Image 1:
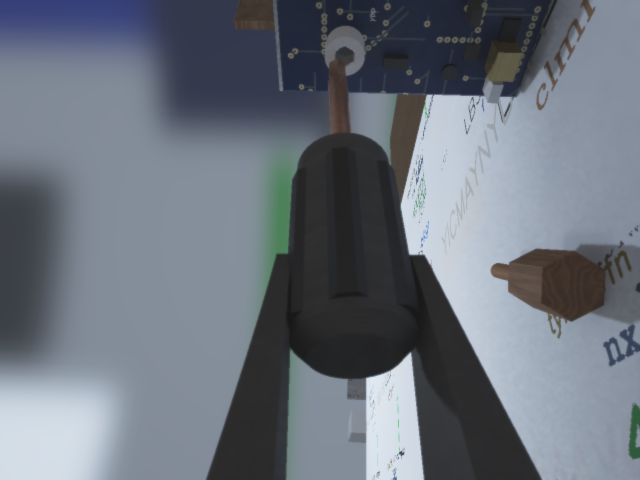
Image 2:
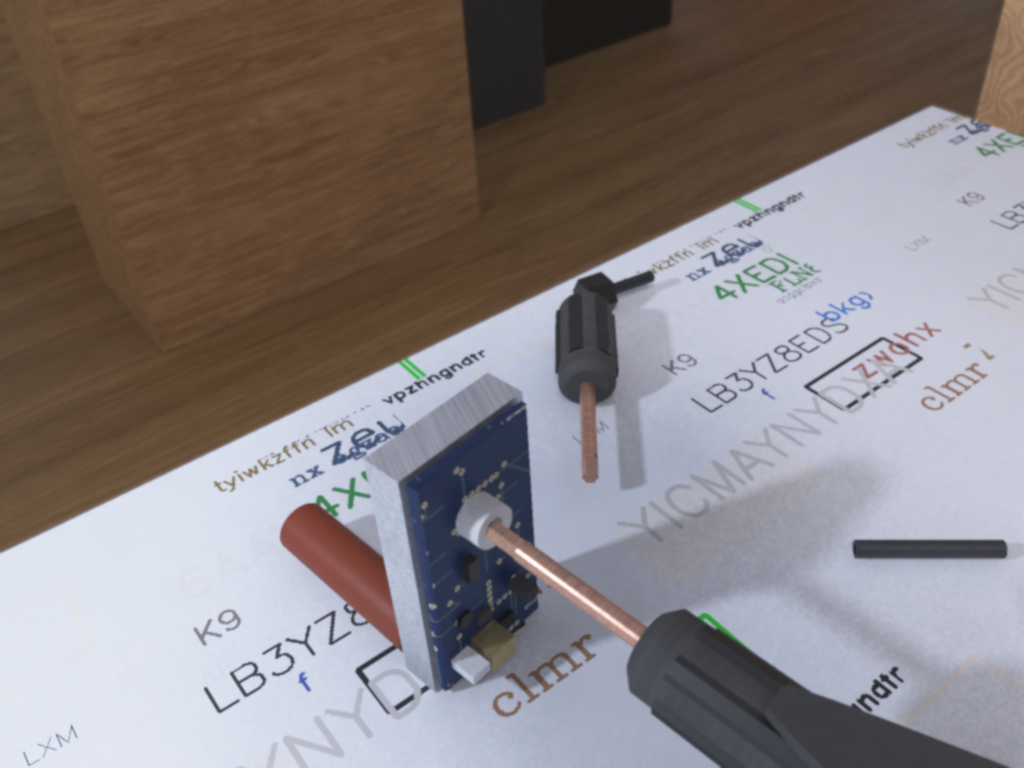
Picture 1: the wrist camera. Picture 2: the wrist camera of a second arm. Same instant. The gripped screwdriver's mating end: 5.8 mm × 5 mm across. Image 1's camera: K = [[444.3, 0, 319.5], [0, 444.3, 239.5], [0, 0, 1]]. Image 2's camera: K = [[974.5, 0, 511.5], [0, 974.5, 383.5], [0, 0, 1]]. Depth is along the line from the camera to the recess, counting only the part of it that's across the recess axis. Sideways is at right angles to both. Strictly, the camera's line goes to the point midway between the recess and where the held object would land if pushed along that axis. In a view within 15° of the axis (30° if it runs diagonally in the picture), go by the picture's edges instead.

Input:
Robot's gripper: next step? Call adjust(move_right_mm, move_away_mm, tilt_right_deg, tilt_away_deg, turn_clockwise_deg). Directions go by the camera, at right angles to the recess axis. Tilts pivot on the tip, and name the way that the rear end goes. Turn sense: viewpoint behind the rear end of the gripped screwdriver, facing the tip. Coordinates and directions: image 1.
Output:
adjust(2.3, -2.5, -4, 0, -1)
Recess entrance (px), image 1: (344, 56)
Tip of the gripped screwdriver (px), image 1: (336, 66)
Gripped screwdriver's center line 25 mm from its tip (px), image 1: (339, 109)
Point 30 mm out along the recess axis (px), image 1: (342, 108)
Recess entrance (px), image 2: (495, 527)
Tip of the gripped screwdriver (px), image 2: (492, 529)
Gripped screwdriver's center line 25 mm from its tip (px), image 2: (567, 584)
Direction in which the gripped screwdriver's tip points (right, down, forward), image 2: [-0.73, -0.45, 0.52]
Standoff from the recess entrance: 2 mm
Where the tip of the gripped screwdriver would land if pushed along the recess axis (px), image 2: (488, 526)
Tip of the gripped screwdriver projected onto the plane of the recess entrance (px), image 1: (337, 64)
